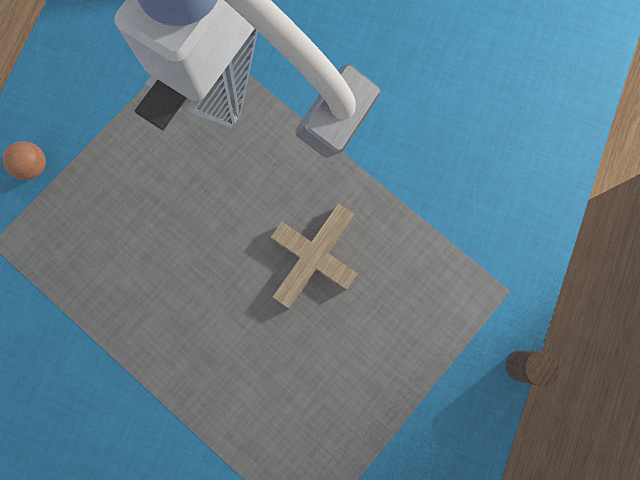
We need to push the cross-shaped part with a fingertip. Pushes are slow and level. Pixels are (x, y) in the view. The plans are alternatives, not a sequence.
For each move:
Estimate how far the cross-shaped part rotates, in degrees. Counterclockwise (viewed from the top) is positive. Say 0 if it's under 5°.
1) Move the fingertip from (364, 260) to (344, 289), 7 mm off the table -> -26
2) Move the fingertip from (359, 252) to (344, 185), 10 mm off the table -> 16
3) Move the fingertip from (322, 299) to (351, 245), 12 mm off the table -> 46
